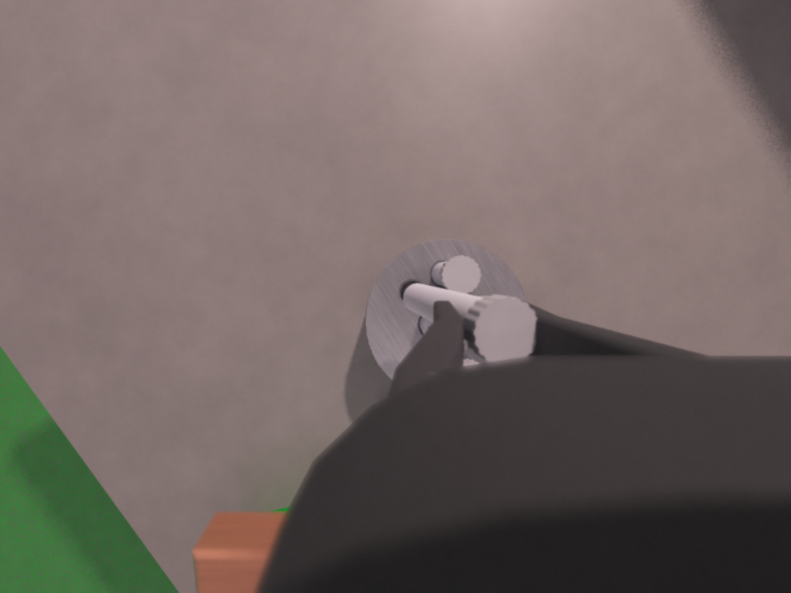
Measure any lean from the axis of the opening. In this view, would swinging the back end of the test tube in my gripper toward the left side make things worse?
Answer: No
